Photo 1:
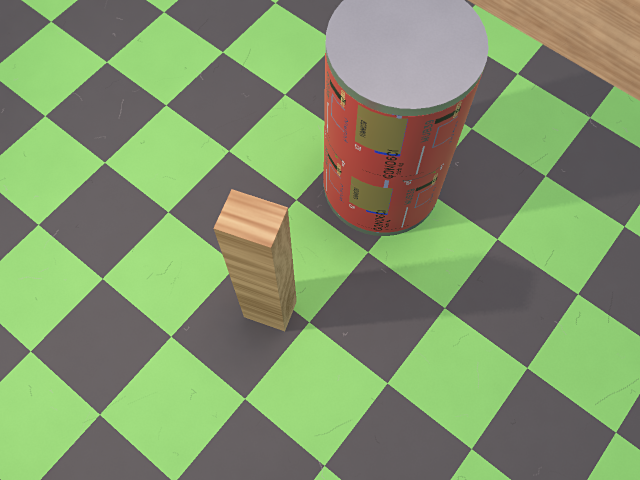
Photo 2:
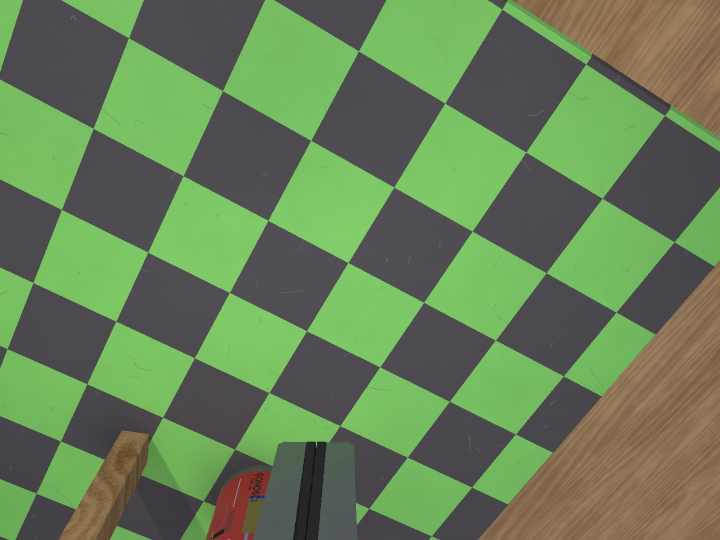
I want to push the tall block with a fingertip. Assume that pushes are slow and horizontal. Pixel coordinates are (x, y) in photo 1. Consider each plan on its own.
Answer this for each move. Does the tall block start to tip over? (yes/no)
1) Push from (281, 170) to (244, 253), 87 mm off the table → yes
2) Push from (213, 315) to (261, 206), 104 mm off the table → yes
